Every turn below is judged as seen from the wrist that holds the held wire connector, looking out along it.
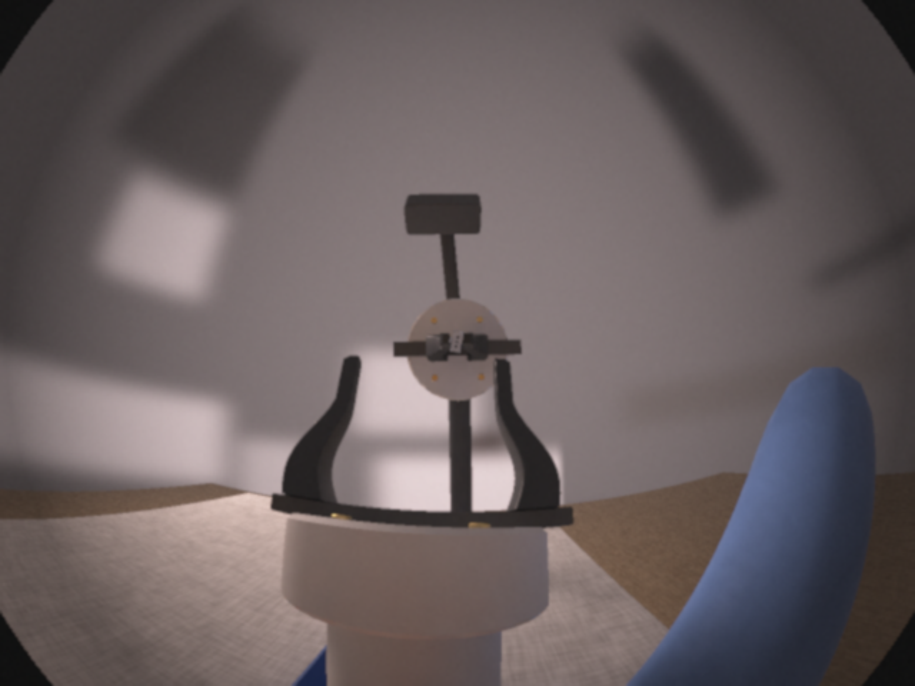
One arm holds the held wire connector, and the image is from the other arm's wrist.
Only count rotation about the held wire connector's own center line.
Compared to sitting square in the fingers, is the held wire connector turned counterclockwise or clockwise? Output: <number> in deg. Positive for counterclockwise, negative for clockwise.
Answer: 12
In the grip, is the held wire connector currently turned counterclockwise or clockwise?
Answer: Counterclockwise
